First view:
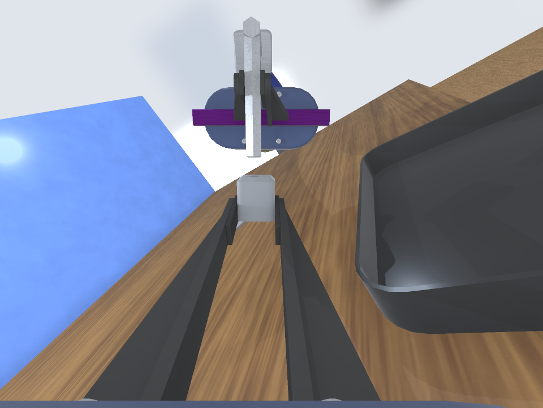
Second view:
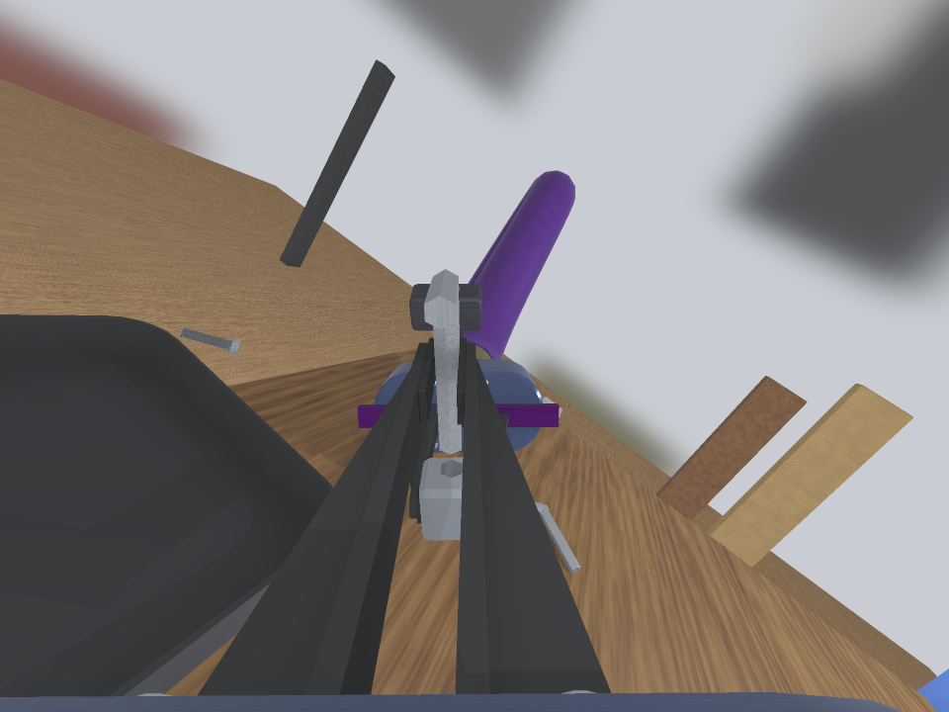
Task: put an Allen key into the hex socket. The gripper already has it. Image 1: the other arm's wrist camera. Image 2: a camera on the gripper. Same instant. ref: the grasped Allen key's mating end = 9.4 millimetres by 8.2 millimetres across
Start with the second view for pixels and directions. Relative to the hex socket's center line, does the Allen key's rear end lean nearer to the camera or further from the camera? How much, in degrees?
0 degrees

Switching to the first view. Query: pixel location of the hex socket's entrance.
(254, 176)

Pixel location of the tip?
(253, 157)

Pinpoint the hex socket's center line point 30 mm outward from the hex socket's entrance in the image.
(253, 120)

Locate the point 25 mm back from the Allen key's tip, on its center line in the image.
(253, 110)

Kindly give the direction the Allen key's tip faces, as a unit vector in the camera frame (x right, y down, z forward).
[0.00, 0.98, 0.20]

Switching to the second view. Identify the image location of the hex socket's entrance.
(451, 468)

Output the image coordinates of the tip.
(450, 447)

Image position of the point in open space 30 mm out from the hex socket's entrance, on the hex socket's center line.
(449, 403)

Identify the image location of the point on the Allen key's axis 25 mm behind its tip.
(448, 390)

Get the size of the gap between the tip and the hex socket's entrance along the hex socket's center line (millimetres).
10.5

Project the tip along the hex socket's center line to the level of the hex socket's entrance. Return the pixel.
(451, 468)

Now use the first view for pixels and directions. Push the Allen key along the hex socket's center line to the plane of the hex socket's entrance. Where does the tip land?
(254, 176)

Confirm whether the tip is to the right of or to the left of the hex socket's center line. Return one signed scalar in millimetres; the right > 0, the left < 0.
0.0

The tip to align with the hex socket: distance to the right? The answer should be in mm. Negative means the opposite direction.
0.0
